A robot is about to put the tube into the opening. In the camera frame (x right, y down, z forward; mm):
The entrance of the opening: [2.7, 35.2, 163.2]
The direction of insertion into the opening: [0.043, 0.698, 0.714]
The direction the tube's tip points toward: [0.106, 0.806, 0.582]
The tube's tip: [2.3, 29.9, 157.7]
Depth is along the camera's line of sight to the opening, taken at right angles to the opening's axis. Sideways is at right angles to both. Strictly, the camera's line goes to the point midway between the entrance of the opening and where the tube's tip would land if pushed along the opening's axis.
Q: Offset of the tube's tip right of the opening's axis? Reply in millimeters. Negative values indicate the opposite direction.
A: 0.0
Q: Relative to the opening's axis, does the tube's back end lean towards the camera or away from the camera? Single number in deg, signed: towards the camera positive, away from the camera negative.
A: -10
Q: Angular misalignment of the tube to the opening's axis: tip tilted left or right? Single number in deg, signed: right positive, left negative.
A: 3
